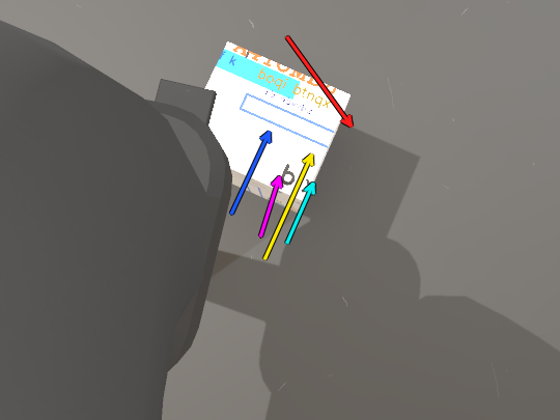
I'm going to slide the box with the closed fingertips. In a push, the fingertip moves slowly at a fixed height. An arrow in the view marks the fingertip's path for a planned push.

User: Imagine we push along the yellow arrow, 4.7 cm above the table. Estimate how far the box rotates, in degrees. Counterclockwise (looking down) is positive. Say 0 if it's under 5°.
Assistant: 36
